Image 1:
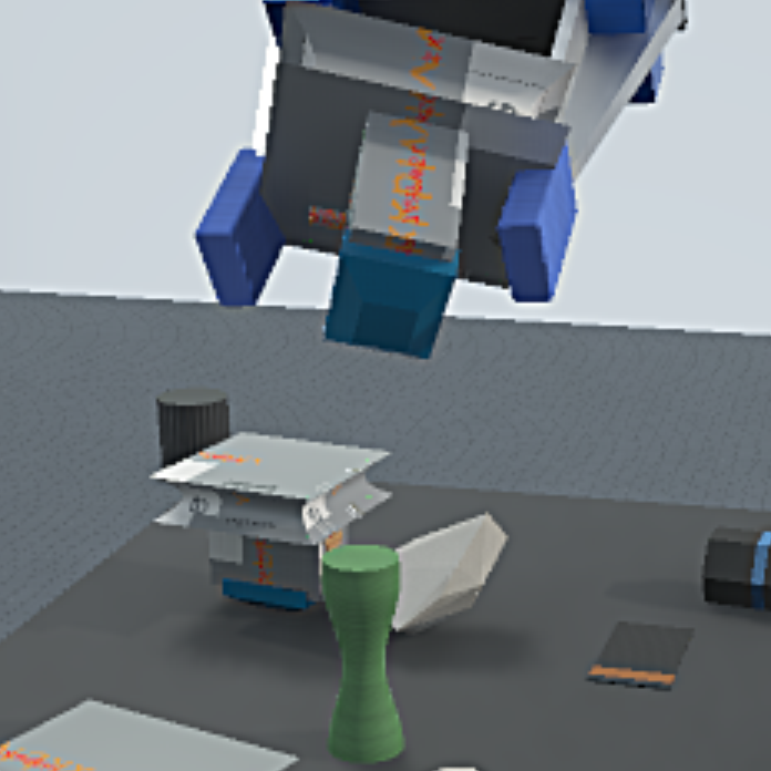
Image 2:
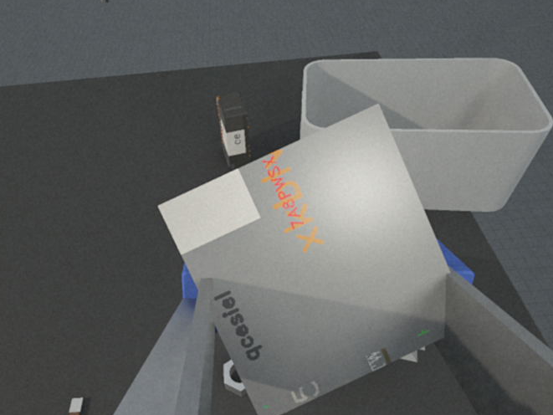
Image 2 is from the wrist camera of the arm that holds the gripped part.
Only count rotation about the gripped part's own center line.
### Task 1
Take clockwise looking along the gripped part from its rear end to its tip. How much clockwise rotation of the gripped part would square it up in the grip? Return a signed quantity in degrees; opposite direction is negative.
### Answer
25

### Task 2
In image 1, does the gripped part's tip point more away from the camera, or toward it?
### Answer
Toward

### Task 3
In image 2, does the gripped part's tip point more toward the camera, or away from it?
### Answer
Away

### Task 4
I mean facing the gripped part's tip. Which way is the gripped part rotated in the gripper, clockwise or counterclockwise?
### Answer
Clockwise

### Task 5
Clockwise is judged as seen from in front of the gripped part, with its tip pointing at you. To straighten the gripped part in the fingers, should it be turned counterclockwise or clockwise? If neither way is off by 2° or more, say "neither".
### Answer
Counterclockwise
